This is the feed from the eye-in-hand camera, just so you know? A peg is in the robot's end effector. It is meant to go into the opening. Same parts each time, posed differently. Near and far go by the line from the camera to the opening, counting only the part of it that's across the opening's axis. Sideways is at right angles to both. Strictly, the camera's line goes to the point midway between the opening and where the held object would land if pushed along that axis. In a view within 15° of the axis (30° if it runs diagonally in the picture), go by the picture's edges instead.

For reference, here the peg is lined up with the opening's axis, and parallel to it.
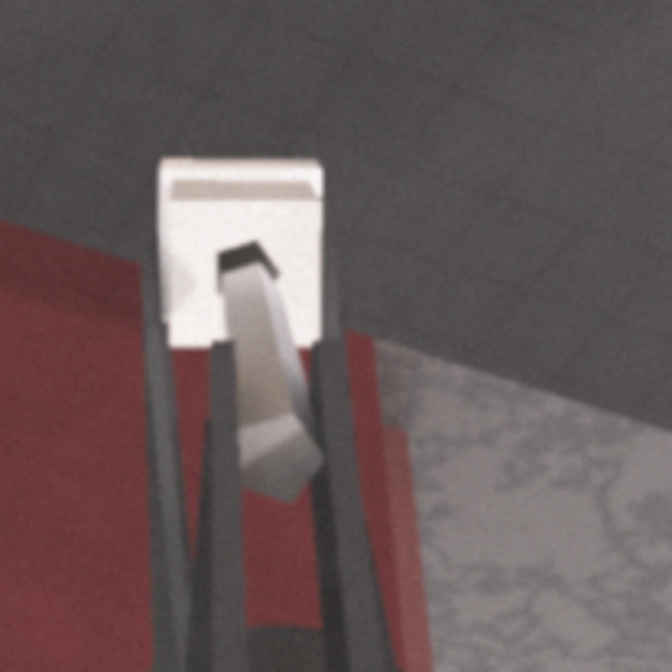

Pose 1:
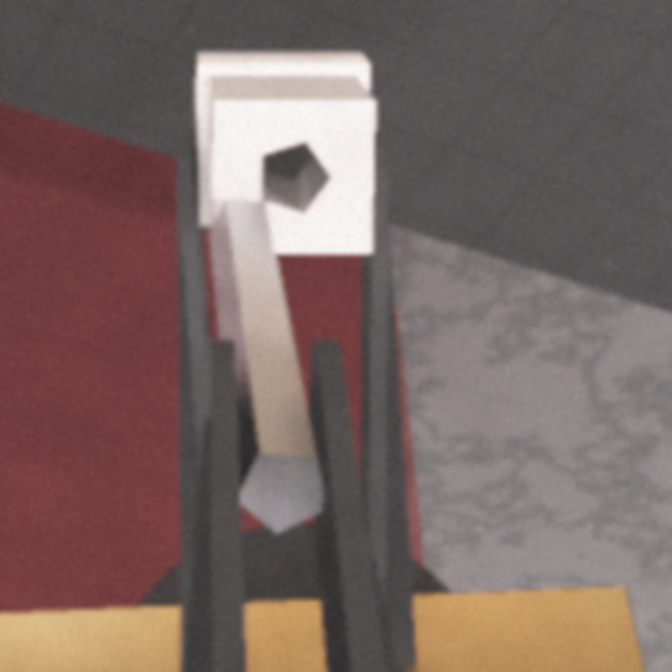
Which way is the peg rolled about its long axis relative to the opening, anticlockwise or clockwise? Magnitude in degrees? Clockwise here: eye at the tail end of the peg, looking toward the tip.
24.2 deg clockwise

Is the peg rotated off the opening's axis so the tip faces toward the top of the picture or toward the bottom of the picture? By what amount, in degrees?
5.8 deg up

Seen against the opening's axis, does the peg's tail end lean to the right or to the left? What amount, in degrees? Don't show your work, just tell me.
0.7 deg right
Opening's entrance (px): (293, 177)

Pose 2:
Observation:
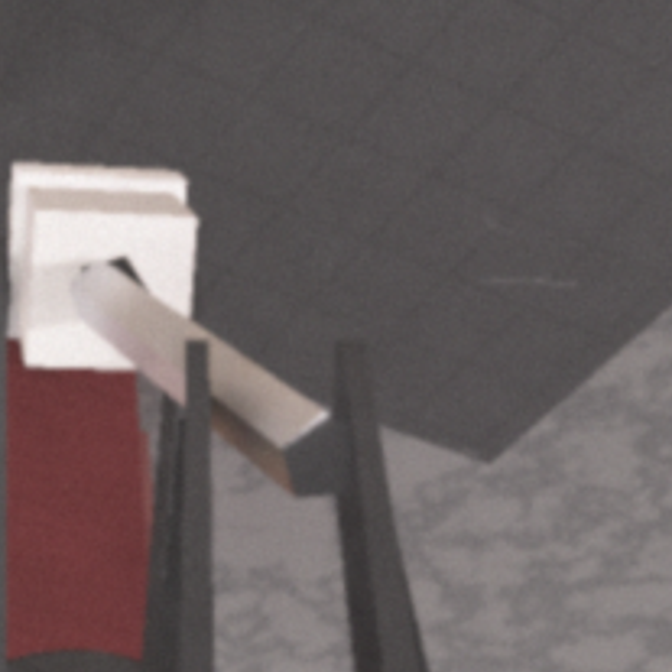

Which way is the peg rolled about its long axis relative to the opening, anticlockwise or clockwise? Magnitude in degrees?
20.9 deg anticlockwise

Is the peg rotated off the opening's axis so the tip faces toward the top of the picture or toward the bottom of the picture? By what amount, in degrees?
0.7 deg up

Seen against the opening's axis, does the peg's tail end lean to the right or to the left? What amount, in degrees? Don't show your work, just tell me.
11.2 deg right
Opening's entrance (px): (111, 291)

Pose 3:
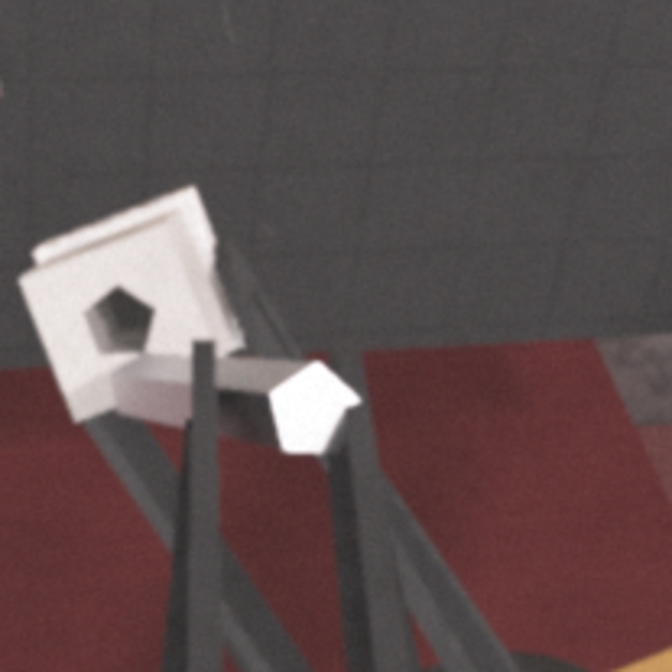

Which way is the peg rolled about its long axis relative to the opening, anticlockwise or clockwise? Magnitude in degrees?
8.7 deg clockwise

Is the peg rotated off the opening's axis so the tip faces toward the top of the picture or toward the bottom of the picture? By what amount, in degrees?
9.5 deg down

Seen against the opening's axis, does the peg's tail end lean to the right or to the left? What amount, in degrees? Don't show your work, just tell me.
19.5 deg right
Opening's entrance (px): (119, 322)

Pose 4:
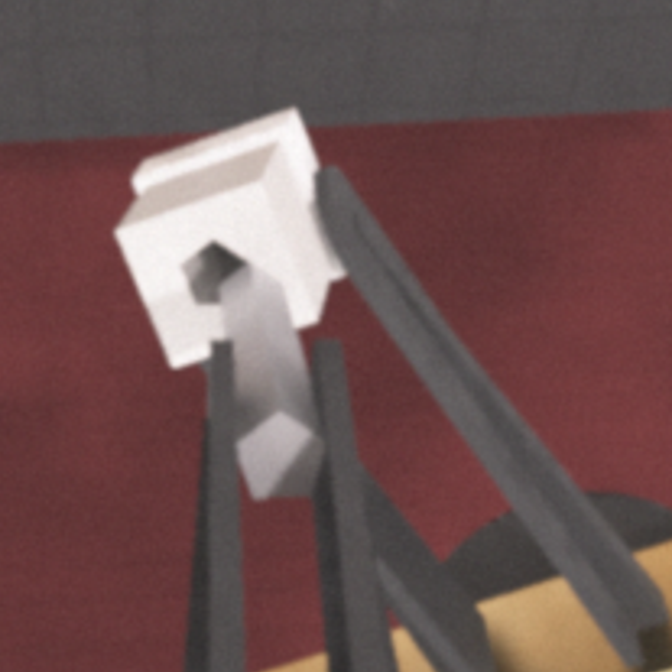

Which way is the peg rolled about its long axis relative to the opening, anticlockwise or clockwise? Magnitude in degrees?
1.5 deg clockwise

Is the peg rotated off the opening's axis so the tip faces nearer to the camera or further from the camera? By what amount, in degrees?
11.2 deg further

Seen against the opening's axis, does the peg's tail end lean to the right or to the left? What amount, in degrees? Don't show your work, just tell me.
6.0 deg right
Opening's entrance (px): (216, 275)

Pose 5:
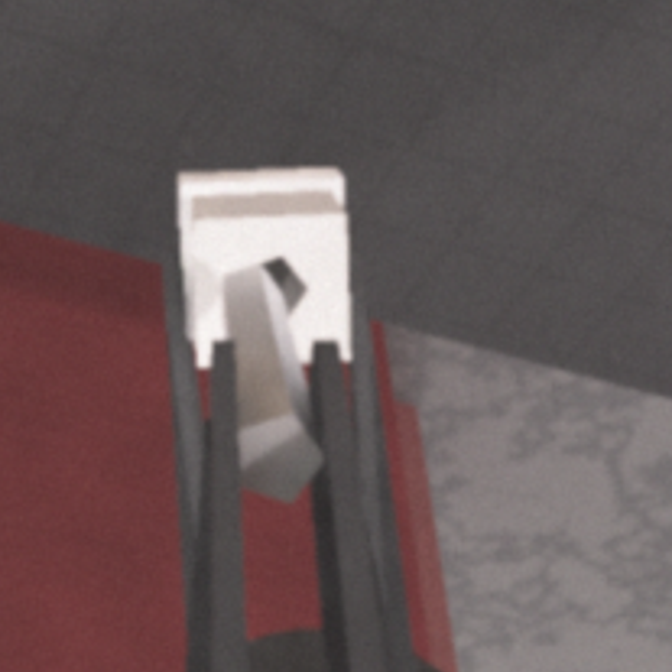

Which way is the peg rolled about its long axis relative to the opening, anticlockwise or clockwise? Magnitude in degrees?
2.5 deg clockwise

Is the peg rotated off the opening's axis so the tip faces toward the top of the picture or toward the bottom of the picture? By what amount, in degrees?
0.6 deg down

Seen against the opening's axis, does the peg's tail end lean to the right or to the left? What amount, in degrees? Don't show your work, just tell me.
0.5 deg left
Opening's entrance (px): (271, 290)

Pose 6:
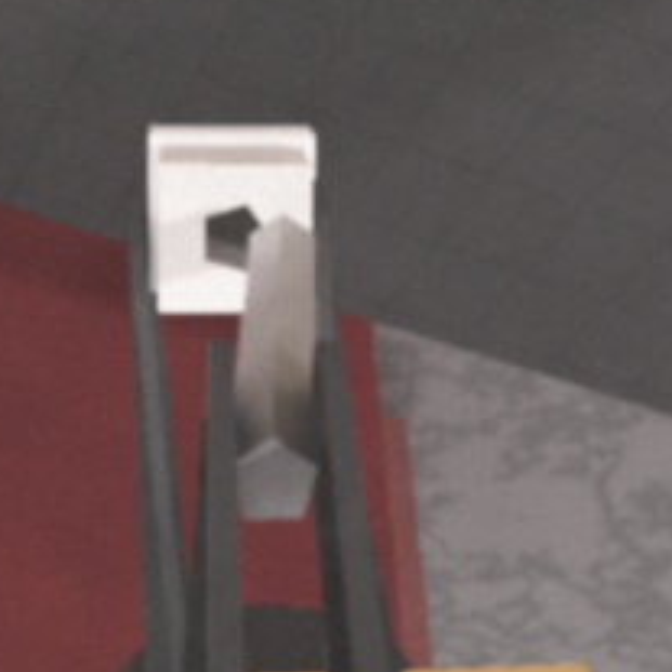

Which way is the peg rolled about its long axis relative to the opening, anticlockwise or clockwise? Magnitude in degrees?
20.2 deg anticlockwise

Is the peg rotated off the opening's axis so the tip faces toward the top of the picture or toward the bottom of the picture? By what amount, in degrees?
7.1 deg up

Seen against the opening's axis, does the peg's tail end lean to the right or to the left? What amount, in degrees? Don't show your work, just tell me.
3.9 deg left
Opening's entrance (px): (235, 238)

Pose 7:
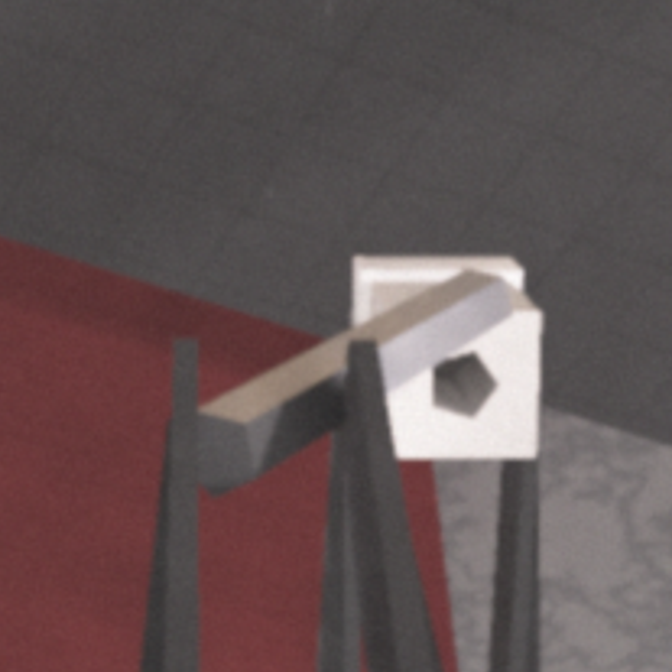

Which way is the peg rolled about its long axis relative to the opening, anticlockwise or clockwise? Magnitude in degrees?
23.0 deg clockwise

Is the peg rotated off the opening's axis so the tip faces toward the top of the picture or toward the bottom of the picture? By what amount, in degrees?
0.8 deg up

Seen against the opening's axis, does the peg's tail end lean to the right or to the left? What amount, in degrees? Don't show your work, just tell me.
29.4 deg left
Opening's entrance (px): (462, 385)
